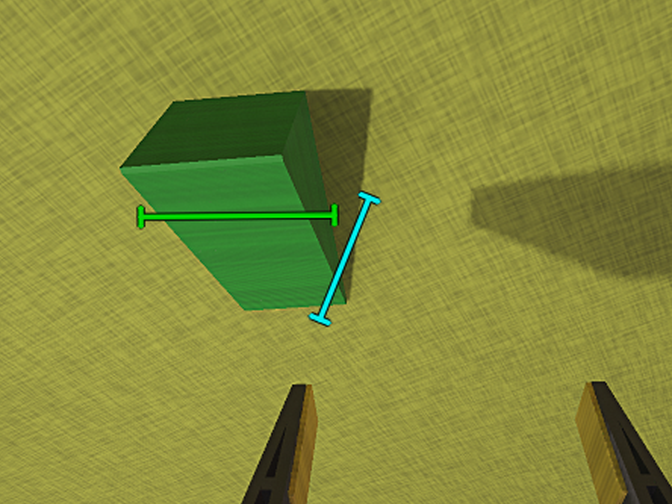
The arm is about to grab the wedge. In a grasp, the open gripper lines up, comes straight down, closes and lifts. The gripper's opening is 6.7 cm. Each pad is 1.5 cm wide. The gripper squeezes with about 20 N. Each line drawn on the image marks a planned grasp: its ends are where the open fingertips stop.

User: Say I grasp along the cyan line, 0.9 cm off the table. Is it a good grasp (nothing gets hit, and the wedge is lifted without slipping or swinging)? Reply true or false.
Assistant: false
